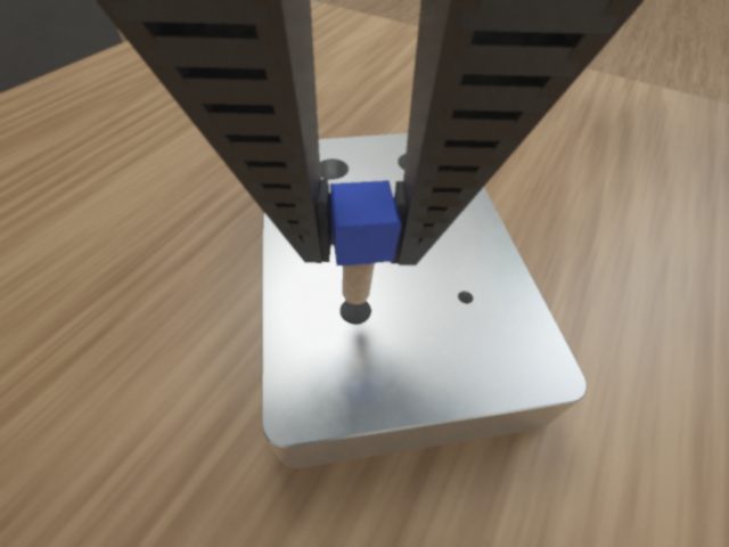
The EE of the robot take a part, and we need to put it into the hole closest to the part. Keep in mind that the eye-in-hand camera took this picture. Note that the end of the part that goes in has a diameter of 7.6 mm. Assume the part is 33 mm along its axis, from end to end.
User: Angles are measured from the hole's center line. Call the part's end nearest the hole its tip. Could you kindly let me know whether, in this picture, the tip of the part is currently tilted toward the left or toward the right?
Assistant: The tip is tilted toward the left.
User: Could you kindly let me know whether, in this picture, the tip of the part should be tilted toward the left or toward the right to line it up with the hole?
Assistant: The tip should be tilted toward the right.
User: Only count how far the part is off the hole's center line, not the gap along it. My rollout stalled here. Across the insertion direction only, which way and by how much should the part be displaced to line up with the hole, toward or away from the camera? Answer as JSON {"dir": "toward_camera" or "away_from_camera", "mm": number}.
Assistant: {"dir": "away_from_camera", "mm": 1}
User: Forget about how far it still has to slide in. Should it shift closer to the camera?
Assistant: No
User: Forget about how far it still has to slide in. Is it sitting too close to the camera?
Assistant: Yes
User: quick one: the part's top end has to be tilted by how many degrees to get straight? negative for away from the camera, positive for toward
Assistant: -5°
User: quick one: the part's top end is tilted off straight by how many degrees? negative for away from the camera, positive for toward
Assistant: +5°
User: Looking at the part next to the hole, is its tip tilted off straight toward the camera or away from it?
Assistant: Its tip is tilted off away from the camera.
